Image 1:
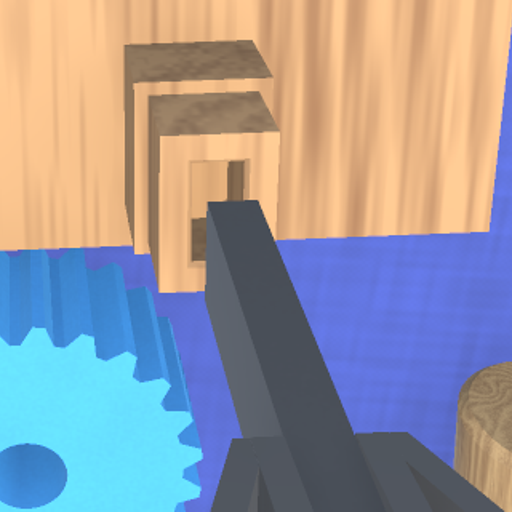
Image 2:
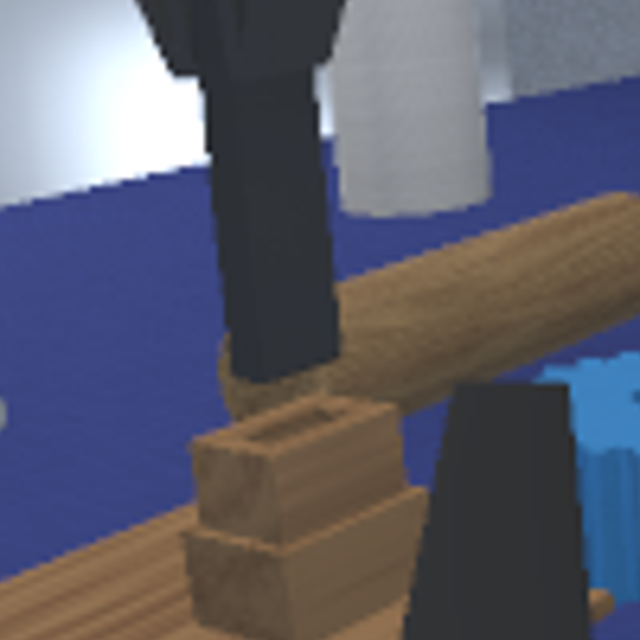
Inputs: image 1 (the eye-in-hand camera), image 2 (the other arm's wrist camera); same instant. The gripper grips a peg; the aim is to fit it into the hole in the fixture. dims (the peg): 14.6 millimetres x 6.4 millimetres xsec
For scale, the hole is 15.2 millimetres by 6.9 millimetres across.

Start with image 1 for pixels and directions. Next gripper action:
It's lined up and straight, so push it straight in.
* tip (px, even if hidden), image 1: (229, 246)
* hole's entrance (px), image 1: (218, 214)
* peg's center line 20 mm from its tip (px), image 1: (265, 354)
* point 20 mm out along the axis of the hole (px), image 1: (250, 309)
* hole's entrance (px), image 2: (294, 423)
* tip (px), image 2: (288, 371)
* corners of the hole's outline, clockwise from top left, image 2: (235, 436), (315, 405), (352, 410), (271, 442)
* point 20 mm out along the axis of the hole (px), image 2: (276, 276)
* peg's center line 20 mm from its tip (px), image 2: (272, 222)
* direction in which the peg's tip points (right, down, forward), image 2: [0.07, 0.96, 0.26]
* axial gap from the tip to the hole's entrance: 7.1 mm
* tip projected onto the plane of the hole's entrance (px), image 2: (295, 422)
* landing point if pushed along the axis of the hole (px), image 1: (218, 215)
